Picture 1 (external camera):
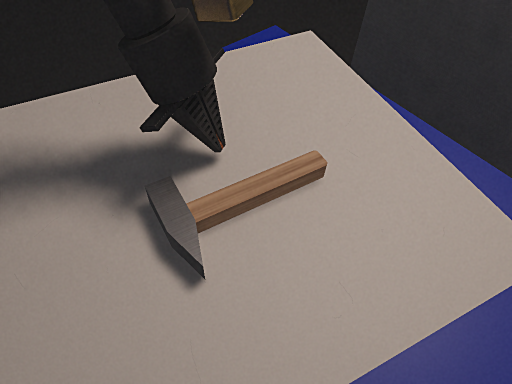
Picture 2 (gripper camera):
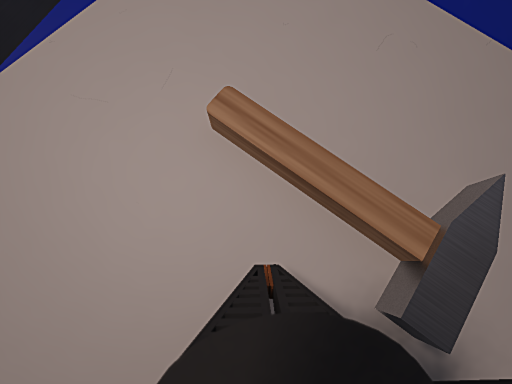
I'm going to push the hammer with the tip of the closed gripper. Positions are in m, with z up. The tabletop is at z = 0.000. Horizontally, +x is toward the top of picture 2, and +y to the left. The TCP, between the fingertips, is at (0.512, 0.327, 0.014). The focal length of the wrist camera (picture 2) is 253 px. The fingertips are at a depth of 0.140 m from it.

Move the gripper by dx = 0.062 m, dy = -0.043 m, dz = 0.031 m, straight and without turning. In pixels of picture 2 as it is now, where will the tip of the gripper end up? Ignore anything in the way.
(354, 144)

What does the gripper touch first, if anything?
Nothing
